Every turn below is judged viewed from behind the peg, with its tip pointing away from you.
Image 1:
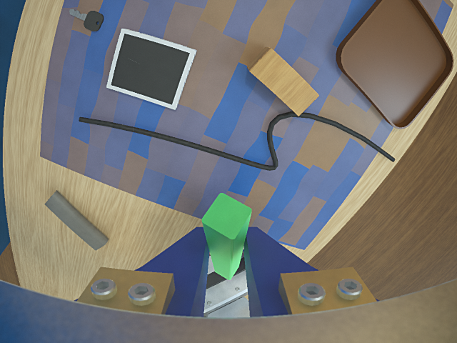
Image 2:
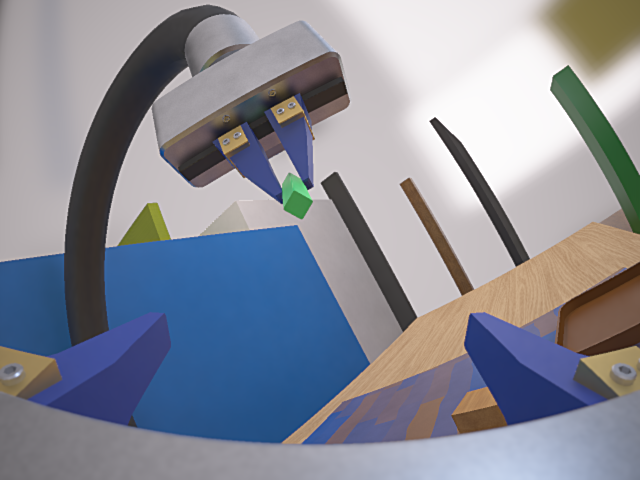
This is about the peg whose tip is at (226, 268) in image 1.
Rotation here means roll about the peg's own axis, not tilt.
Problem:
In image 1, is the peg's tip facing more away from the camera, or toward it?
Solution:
away

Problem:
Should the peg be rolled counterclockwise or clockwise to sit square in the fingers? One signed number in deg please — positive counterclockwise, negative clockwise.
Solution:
32

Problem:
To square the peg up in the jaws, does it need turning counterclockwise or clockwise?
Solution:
counterclockwise
